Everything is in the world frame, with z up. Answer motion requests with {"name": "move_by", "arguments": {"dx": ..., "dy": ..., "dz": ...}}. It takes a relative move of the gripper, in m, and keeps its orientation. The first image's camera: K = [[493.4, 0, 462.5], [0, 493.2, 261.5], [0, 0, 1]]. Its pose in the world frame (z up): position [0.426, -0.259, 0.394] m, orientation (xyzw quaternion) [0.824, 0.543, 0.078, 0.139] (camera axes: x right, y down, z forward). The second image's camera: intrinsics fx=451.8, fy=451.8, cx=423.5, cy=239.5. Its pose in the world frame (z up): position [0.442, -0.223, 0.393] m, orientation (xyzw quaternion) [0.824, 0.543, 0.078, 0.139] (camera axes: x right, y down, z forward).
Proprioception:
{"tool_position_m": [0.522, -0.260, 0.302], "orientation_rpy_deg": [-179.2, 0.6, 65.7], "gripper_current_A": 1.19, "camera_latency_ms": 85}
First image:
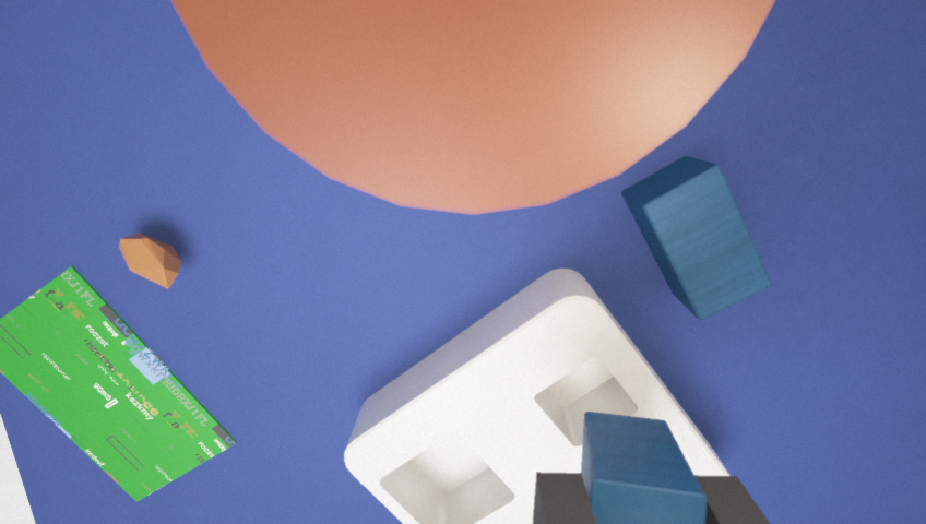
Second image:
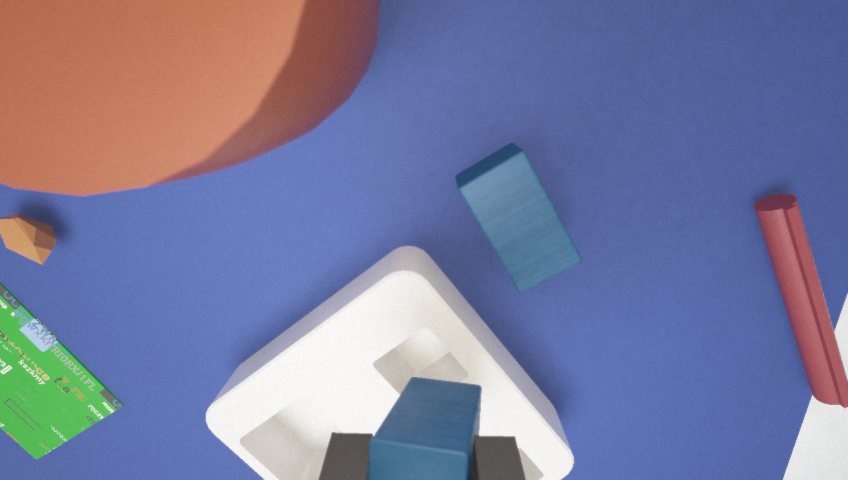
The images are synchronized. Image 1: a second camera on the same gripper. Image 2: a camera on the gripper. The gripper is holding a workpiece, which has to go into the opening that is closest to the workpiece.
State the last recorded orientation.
[-179.2, 0.6, 65.7]
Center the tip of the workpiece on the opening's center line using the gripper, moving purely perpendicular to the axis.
{"name": "move_by", "arguments": {"dx": -0.009, "dy": -0.005, "dz": 0.000}}
